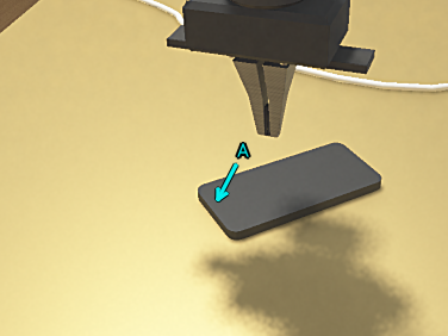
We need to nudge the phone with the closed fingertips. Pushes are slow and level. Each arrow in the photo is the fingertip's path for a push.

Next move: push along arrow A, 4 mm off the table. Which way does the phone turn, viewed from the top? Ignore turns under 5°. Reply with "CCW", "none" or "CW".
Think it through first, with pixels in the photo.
The push goes from (235, 165) to (217, 199).
In the photo, it goes mostly down.
The center of mass is at (290, 187).
The push's line passes left of the center of mass.
Pushing down, left of the center of mass, turns it counterclockwise.
Answer: CCW
